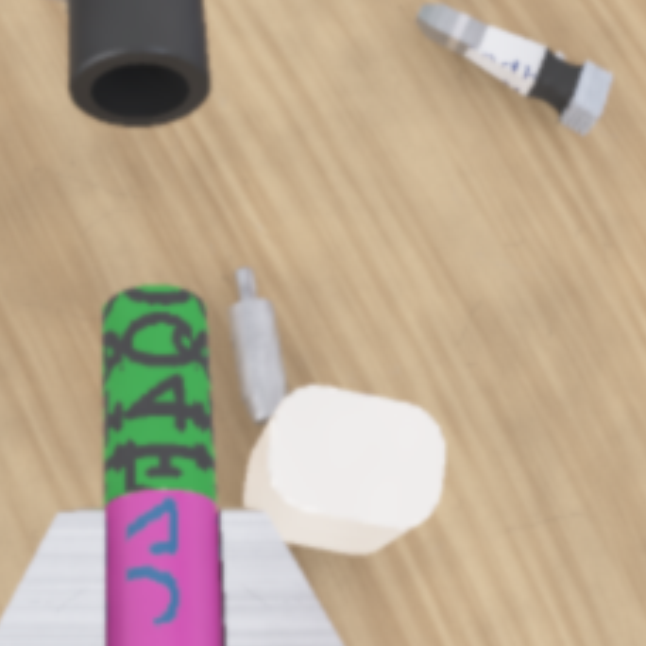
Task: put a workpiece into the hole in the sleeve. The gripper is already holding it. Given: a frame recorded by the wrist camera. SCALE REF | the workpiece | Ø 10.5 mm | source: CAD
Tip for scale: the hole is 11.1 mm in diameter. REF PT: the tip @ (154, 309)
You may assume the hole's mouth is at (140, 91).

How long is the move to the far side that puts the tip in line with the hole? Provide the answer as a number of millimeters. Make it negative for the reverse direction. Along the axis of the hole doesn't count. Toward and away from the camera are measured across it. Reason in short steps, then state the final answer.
Tip at (154, 309), hole at (140, 91)
Gap along the axis ≈ 27.6 mm
Pushed straight in, it lands at (144, 83)
Its miss has a component of 8.2 px to the near side
Scale that way ≈ 5.03 px/mm
Offset = 8.2 / 5.03 = 1.6 mm
Final answer: +1.6

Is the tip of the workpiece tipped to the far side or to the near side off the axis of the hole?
Far side
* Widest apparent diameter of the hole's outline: 99 px
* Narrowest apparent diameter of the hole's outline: 55 px
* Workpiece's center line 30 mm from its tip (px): (162, 599)
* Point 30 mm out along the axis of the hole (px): (150, 337)
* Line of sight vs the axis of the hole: 55°
